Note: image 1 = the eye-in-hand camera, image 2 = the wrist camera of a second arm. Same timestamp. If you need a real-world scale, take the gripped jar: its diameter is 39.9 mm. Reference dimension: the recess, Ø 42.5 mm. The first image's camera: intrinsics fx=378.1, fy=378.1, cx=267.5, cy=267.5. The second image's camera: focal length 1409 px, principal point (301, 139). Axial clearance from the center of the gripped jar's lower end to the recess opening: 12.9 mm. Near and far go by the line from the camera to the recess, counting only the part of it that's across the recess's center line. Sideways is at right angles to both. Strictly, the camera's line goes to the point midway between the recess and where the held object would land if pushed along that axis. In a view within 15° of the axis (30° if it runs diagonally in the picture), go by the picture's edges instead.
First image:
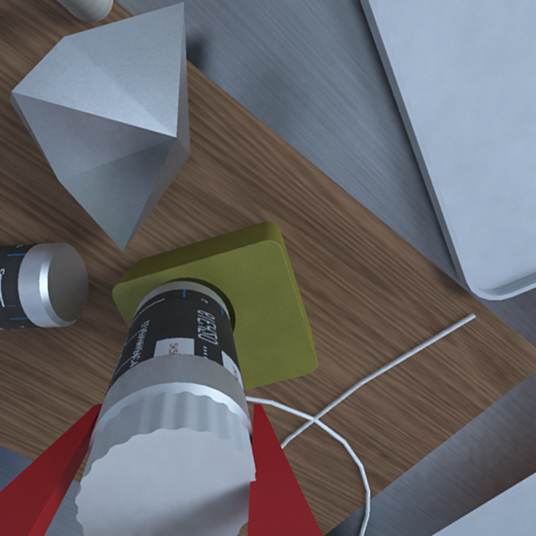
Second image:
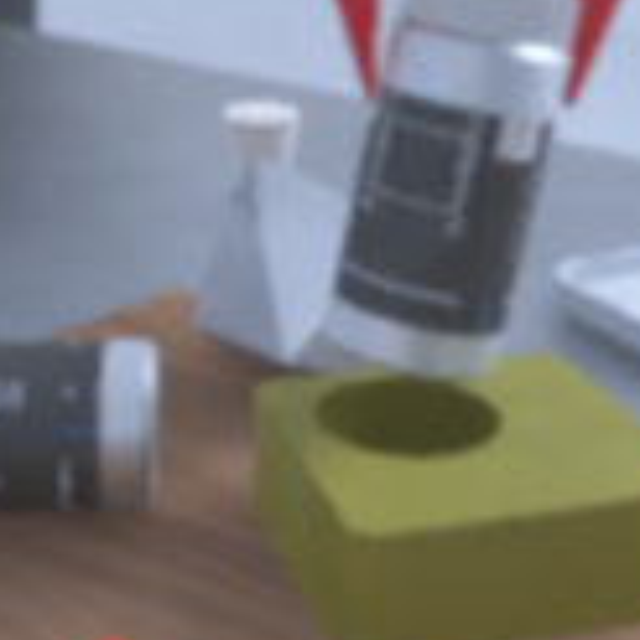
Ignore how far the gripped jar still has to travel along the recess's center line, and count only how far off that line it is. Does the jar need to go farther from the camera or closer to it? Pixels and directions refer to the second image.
Closer to the camera, by 5 mm.

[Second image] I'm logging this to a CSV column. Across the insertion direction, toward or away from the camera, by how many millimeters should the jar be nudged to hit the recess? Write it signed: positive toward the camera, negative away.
5

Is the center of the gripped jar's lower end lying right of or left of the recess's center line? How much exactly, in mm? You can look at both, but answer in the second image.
left, 1 mm

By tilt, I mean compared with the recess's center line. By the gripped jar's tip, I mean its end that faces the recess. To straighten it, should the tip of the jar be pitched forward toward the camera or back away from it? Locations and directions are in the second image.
The tip should be pitched back away from the camera.

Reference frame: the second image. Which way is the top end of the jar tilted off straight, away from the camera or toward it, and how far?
Away from the camera, 6.2 degrees

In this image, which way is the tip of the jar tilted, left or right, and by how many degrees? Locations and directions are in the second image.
Left, 9.9 degrees
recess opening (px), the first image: (190, 318)
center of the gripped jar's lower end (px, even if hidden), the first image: (182, 323)
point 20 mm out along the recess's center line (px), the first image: (181, 343)
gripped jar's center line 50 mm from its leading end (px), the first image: (178, 394)
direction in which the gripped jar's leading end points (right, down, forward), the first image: [-0.18, -0.30, 0.94]
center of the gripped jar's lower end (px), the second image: (407, 352)
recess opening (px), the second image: (407, 414)
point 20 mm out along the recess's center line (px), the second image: (411, 332)
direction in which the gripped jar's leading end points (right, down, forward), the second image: [-0.21, 0.97, 0.15]
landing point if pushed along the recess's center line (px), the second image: (404, 404)
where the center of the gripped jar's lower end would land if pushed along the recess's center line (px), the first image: (188, 308)

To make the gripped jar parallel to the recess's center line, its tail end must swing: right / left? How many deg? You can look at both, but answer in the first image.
left, 7.7 degrees

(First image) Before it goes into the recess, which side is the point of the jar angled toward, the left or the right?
It's angled toward the left.

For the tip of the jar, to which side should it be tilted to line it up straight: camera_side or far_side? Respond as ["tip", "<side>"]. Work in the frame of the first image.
["tip", "camera_side"]

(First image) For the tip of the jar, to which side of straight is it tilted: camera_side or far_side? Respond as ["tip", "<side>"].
["tip", "far_side"]

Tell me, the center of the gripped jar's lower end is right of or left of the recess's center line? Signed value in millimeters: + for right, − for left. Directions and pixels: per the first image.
-2
